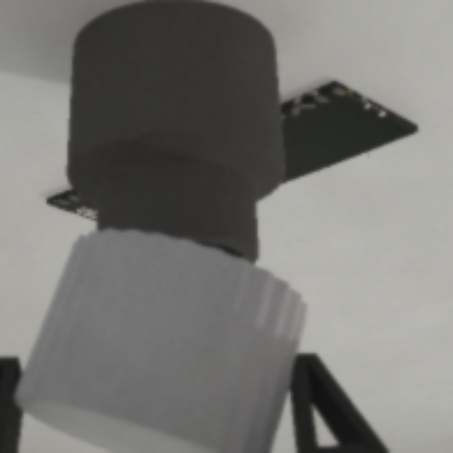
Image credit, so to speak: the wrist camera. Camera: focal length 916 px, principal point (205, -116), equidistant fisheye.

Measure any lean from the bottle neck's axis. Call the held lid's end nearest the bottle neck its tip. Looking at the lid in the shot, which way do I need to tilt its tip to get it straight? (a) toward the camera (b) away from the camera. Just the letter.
a
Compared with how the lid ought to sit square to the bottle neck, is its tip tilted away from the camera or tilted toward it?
Away from the camera
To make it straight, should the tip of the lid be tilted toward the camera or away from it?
The tip should be tilted 3° toward the camera.
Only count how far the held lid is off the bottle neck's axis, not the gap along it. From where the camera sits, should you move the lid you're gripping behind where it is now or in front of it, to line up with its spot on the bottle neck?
Behind
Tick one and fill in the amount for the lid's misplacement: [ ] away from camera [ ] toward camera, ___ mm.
Toward camera, 34.8 mm
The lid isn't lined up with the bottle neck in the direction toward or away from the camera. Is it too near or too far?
Too near
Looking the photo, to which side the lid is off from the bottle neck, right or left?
Right
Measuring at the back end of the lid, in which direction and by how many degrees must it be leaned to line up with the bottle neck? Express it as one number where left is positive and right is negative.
-18°
